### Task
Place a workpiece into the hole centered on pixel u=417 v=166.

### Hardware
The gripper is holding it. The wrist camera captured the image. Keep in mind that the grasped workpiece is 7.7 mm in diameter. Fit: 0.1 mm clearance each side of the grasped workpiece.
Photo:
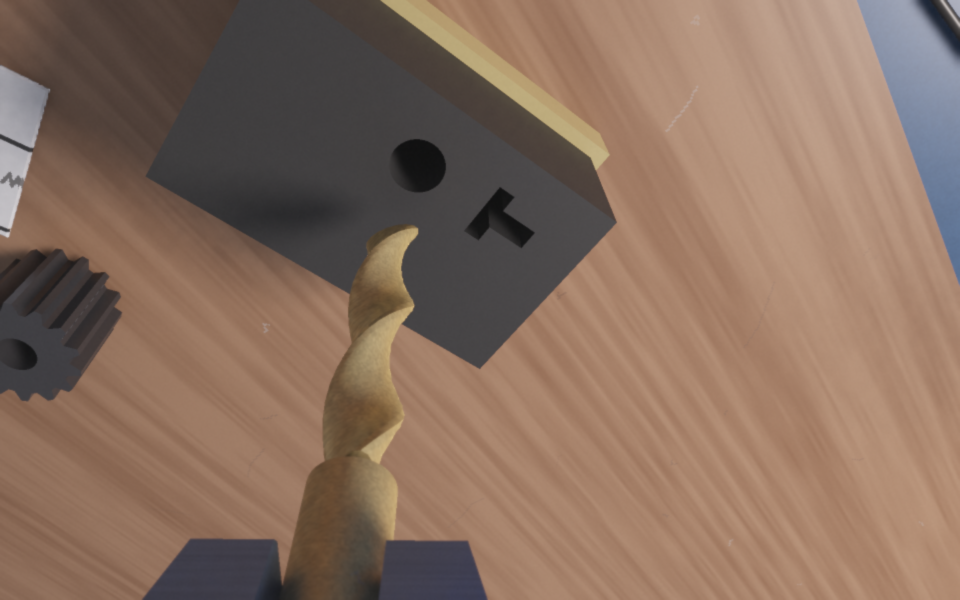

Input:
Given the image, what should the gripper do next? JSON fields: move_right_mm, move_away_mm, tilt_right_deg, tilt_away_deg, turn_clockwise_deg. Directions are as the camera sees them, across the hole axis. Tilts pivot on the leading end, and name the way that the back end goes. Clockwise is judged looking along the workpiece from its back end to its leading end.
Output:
{"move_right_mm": 2.1, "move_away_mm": -7.5, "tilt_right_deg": 0, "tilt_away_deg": 0, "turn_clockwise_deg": 0}
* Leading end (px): (392,238)
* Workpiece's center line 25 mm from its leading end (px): (374,347)
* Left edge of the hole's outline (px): (389,161)
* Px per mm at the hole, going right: 7.2
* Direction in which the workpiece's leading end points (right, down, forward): [-0.02, -0.55, 0.84]
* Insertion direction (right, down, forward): [-0.02, -0.55, 0.84]
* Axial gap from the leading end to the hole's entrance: 8.2 mm
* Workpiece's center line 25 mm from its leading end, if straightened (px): (374,347)
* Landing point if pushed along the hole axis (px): (396,211)
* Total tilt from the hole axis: 0°
